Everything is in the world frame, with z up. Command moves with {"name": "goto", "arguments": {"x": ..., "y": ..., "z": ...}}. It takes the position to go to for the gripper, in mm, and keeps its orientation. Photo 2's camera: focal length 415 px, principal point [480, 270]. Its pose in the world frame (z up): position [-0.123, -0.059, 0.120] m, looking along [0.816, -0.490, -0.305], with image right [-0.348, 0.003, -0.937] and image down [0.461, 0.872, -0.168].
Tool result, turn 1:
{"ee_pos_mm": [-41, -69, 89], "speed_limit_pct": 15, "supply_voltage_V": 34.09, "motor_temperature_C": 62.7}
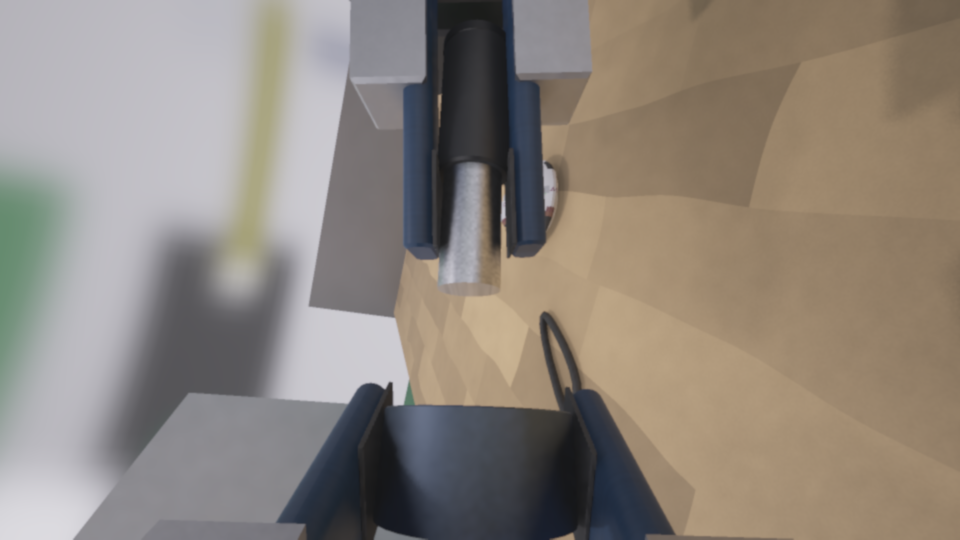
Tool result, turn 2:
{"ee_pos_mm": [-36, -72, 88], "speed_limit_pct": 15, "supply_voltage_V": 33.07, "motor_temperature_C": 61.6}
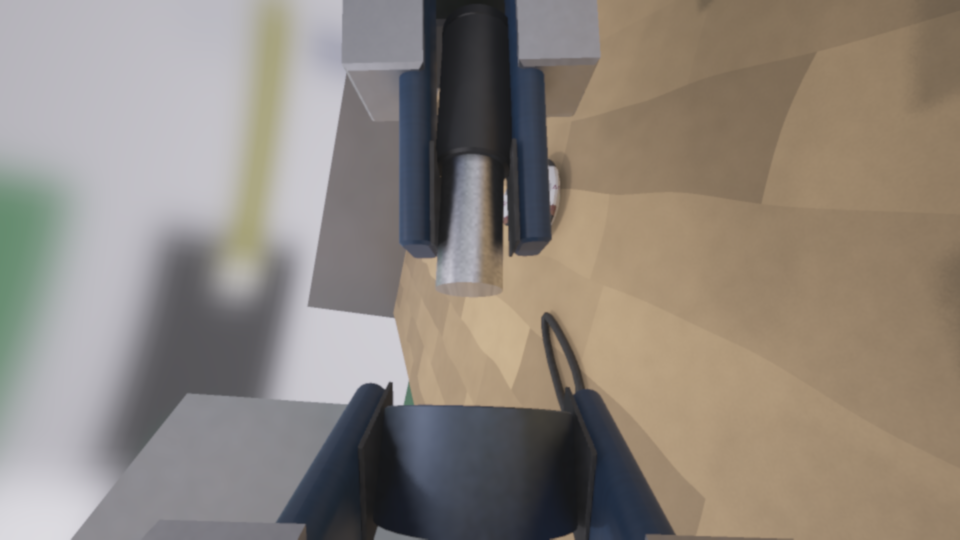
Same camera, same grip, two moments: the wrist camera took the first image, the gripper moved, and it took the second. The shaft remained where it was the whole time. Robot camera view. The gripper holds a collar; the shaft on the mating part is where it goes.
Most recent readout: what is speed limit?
15%
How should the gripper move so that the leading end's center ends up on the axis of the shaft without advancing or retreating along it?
{"name": "goto", "arguments": {"x": -35, "y": -72, "z": 90}}
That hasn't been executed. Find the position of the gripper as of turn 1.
[-41, -69, 89]
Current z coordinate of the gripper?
88
